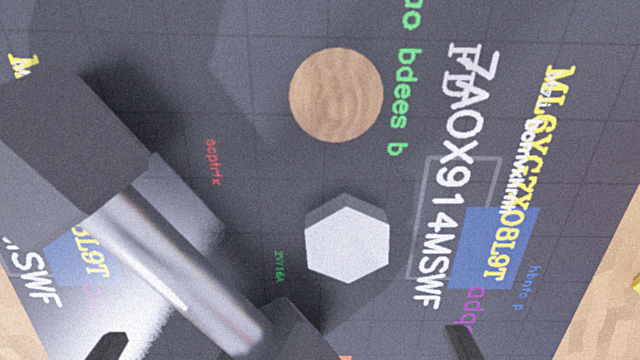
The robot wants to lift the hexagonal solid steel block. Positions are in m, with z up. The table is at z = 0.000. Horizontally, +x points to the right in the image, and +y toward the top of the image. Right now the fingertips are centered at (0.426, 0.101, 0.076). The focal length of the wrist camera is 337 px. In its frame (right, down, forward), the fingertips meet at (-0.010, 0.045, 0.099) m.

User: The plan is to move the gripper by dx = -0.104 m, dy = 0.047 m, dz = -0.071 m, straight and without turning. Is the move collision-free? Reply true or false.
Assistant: false
